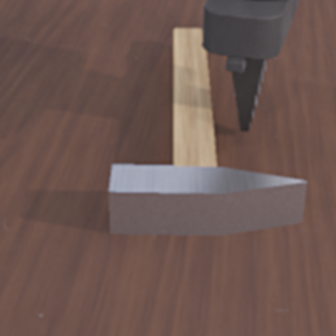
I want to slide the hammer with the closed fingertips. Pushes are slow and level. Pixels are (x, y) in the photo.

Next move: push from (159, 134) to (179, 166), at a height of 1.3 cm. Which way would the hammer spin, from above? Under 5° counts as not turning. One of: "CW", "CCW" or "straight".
CW
